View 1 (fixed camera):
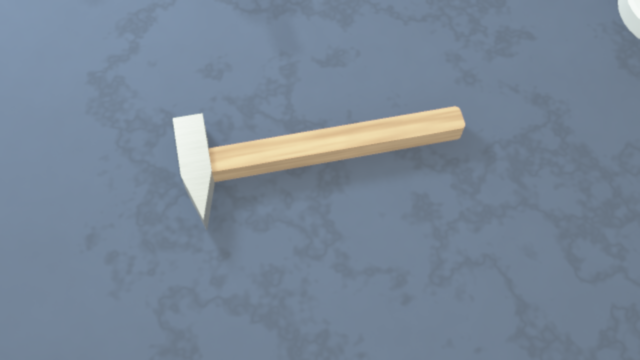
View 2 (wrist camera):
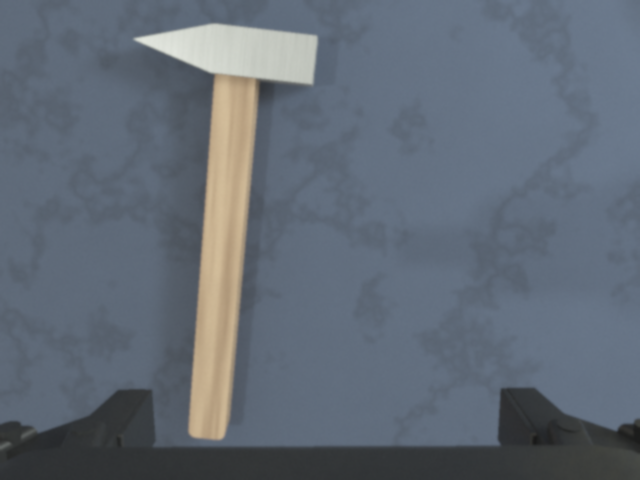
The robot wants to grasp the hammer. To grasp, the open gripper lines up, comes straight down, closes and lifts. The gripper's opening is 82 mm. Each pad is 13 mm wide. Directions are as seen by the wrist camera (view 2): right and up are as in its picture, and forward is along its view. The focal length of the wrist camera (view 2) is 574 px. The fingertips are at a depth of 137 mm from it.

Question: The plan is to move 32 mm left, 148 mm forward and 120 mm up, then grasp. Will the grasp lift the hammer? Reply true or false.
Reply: true
